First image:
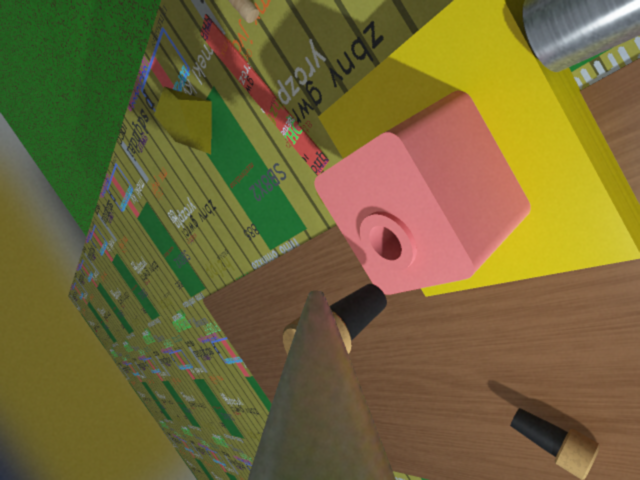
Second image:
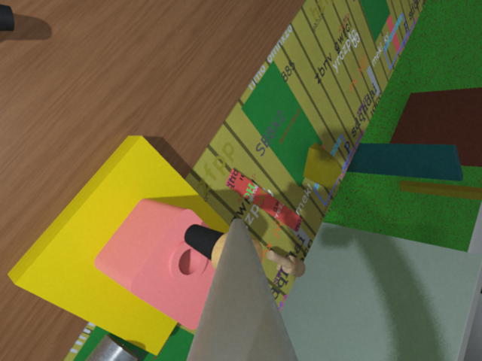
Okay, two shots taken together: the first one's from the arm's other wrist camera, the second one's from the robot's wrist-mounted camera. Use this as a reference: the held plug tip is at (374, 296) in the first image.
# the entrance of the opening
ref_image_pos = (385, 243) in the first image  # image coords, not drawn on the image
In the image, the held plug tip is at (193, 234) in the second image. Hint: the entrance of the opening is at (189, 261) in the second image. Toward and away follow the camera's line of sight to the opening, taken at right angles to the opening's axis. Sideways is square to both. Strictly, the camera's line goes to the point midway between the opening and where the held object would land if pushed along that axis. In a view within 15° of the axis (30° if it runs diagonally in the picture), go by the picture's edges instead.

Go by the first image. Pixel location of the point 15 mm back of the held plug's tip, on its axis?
(348, 317)
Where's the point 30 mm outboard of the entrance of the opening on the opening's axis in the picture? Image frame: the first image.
(329, 289)
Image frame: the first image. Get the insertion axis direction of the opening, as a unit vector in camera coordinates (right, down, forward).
[0.67, -0.48, 0.57]
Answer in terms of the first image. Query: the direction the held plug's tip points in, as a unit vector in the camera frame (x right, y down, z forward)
[0.68, -0.38, 0.62]
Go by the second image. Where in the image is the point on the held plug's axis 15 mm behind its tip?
(213, 244)
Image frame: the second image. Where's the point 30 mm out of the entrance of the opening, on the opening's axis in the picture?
(228, 279)
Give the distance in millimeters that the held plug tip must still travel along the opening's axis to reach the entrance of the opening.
9 mm
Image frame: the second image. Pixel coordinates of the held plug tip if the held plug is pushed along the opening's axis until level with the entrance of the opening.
(182, 230)
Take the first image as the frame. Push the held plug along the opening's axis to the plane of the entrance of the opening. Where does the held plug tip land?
(389, 283)
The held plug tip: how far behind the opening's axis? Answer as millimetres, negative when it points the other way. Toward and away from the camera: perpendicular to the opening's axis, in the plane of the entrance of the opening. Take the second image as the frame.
-12
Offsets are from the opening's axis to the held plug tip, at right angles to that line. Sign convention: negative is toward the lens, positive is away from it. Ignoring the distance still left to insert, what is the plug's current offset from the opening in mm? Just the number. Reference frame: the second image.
-12
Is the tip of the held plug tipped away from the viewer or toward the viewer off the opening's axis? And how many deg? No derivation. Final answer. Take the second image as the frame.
4 deg toward
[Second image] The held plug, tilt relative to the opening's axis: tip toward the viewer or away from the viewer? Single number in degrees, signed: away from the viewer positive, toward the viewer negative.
-4
